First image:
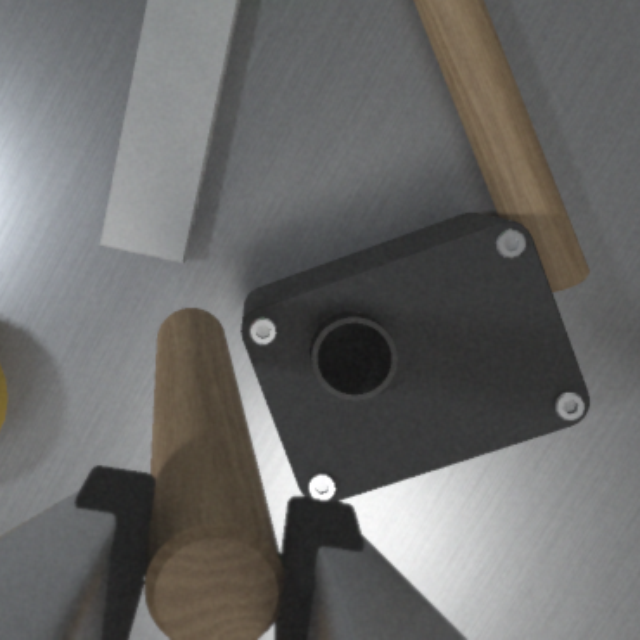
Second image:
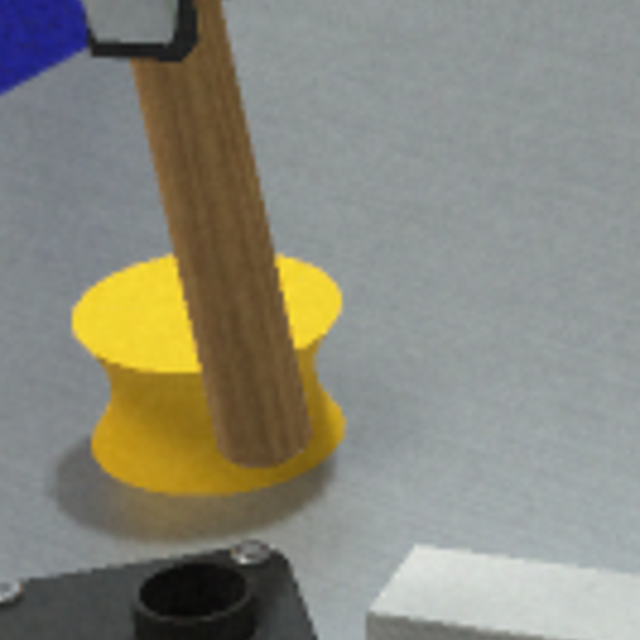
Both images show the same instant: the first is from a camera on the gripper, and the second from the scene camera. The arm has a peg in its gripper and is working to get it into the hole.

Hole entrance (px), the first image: (354, 359)
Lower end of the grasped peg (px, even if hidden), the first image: (191, 339)
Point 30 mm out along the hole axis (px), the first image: (374, 399)
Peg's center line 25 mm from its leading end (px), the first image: (195, 379)
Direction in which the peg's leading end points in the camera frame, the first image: [-0.03, -0.15, 0.99]
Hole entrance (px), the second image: (192, 590)
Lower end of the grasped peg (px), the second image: (266, 443)
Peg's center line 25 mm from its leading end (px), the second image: (237, 314)
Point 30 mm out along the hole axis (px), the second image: (175, 419)
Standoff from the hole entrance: 5.8 mm
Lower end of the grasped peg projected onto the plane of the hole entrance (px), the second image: (268, 475)
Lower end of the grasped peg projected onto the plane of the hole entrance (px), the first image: (193, 334)

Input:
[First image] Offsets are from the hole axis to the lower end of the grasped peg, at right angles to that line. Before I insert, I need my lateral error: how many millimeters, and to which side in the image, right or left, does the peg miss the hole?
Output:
36.5 mm, left

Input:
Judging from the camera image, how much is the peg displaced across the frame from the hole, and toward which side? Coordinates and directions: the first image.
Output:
36.5 mm toward the left

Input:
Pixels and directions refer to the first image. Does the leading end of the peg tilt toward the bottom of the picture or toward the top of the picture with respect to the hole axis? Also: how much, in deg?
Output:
5° up

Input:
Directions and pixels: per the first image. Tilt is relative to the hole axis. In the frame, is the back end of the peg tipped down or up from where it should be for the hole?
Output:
down

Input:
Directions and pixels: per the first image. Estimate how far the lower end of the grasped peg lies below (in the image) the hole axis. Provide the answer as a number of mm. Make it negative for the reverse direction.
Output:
-4.9

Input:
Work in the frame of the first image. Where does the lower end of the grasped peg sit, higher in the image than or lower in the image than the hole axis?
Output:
Higher
